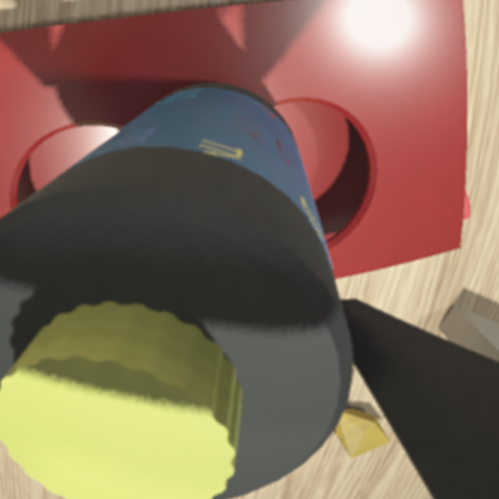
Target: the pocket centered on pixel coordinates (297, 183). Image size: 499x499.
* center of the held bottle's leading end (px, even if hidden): (213, 166)
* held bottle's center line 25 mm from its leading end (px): (206, 189)
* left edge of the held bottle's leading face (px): (136, 162)
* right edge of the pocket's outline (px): (372, 179)
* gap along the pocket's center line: 6 mm
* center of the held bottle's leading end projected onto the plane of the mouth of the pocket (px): (212, 162)
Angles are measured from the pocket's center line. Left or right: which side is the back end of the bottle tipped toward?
Left
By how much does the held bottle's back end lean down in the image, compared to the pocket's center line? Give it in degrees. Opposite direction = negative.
-1
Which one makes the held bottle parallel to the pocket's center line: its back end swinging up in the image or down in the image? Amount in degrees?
1° down
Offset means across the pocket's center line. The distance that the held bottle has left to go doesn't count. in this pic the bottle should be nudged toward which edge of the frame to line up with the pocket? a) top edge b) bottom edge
b
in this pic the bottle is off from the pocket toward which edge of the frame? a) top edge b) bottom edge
a
